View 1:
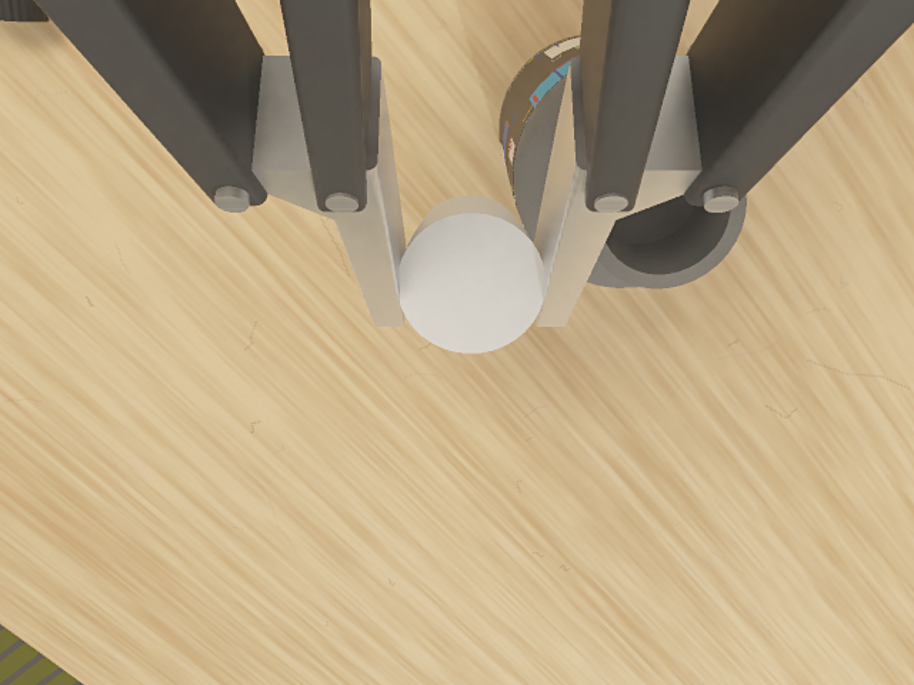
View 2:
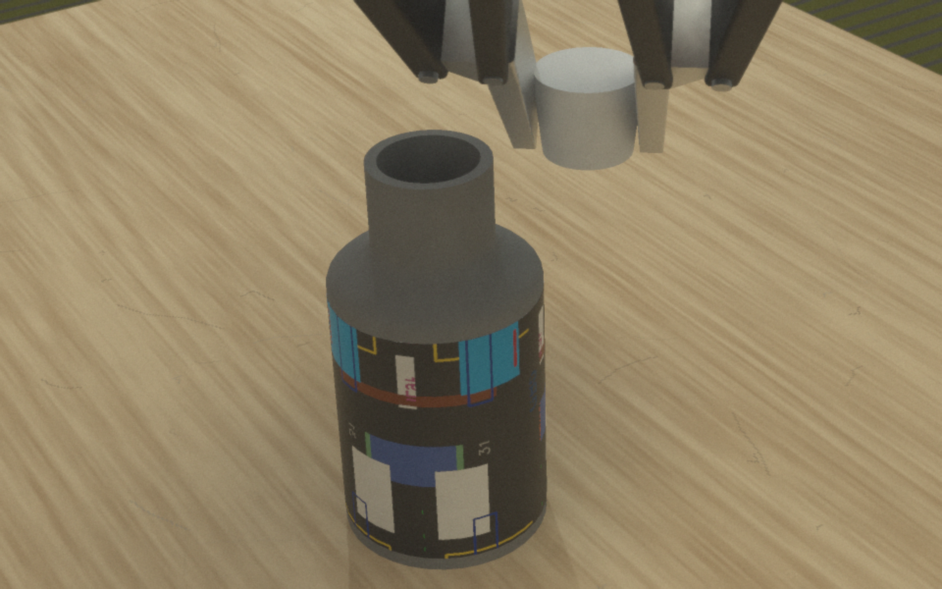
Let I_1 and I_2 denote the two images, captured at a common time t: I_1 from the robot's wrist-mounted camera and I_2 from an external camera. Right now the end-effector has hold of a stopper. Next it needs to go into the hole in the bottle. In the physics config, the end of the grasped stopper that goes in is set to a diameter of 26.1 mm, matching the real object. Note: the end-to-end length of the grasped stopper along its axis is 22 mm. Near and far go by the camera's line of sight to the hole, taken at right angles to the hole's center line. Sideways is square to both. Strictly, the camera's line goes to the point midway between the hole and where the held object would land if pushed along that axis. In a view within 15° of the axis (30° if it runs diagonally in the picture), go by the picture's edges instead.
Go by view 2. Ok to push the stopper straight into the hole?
Not yet. Shift the stopper 41.2 mm left and 2.6 mm towards the camera. Then guide it straight in.
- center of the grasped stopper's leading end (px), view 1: [469, 250]
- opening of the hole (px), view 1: [665, 213]
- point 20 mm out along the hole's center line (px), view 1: [690, 240]
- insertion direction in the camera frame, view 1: [0.00, -0.40, 0.92]
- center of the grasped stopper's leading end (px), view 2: [587, 149]
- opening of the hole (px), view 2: [428, 158]
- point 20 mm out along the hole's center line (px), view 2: [424, 87]
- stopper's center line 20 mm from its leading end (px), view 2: [588, 78]
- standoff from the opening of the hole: 0.2 mm
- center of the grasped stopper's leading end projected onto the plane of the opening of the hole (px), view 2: [587, 149]
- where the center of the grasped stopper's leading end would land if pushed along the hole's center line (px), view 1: [469, 249]

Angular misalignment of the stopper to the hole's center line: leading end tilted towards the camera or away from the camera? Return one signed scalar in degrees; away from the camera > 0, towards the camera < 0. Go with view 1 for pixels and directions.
0
